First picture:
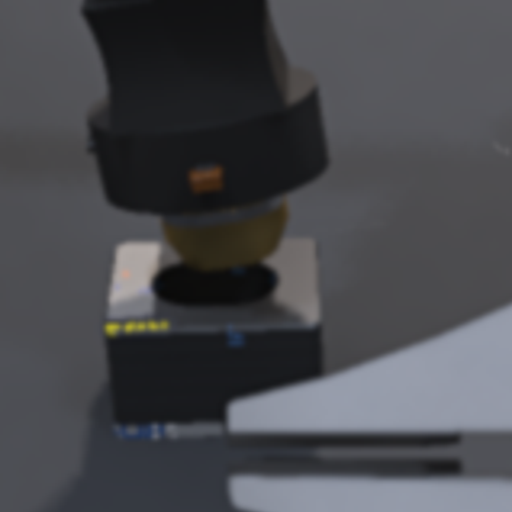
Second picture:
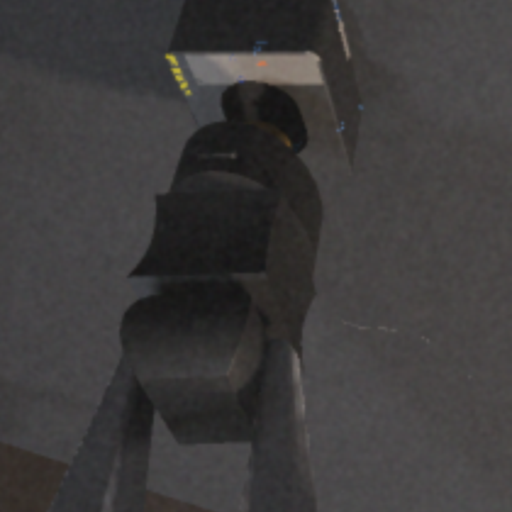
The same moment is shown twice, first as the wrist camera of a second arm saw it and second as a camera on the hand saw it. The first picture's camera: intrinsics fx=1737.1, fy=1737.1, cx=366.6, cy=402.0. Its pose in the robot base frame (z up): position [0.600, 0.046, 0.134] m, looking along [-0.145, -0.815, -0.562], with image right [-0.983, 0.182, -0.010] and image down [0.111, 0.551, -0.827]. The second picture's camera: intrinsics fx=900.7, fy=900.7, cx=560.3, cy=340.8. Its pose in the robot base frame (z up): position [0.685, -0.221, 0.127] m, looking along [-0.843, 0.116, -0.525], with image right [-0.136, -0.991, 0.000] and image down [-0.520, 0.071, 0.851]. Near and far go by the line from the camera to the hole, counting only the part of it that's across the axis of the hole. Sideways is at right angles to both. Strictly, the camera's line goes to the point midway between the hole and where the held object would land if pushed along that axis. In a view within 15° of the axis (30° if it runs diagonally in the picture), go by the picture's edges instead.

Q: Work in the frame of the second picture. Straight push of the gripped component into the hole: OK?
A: Not yet. Swing the gripped component's rear end 7.6° away from the camera, pivoting on its tip. Shift the gripped component 0.9 mm left and 2.3 mm toward the camera. Then guide it straight in.
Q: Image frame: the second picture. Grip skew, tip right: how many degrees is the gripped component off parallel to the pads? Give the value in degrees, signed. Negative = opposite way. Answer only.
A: -2.8
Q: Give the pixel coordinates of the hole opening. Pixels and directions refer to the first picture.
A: [214, 282]
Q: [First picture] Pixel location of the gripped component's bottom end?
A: [231, 251]
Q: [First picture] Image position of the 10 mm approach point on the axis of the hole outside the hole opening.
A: [210, 216]
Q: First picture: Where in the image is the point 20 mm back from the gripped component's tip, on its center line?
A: [203, 111]
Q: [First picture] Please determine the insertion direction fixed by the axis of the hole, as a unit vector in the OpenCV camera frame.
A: [0.01, 0.83, 0.56]
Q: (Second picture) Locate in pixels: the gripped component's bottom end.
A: [264, 152]
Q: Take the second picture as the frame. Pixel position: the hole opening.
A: [265, 121]
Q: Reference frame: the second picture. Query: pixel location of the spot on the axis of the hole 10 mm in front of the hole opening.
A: [254, 166]
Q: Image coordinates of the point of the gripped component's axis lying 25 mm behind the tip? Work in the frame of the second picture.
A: [237, 261]
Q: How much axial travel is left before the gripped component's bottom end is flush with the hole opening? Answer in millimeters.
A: 4.7 mm
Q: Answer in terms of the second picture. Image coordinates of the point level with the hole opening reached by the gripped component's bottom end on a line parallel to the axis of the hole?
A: [268, 131]
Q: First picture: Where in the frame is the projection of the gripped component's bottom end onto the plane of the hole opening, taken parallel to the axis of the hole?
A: [233, 281]
